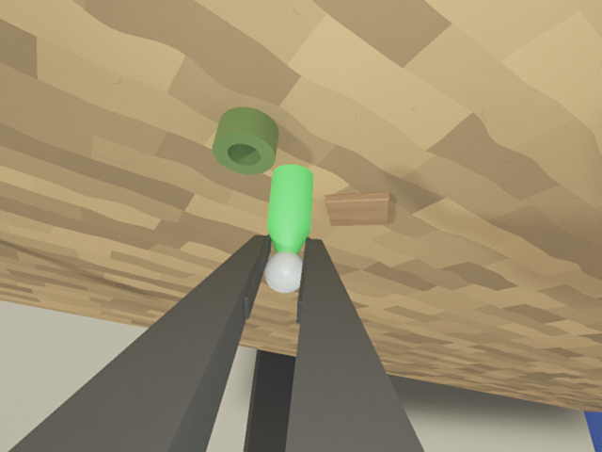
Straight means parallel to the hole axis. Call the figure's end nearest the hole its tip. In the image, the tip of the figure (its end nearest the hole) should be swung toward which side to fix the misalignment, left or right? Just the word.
right
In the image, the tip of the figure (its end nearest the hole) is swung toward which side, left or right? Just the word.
left
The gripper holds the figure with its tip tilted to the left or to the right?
The tip is tilted to the left.
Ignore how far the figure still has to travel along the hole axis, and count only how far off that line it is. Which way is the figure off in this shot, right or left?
It's off to the right.
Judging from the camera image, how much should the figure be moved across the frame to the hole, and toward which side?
19 mm toward the left
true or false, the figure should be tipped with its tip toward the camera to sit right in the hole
false
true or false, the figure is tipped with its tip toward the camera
true
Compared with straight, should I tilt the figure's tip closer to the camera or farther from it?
Farther from the camera.
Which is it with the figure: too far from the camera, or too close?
Too close to the camera, 27 mm.
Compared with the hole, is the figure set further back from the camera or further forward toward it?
Further forward
